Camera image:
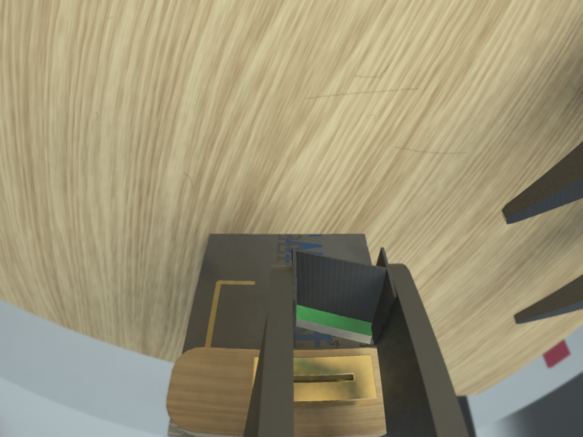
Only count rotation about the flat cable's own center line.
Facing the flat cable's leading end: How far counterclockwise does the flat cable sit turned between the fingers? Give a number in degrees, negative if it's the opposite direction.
+21
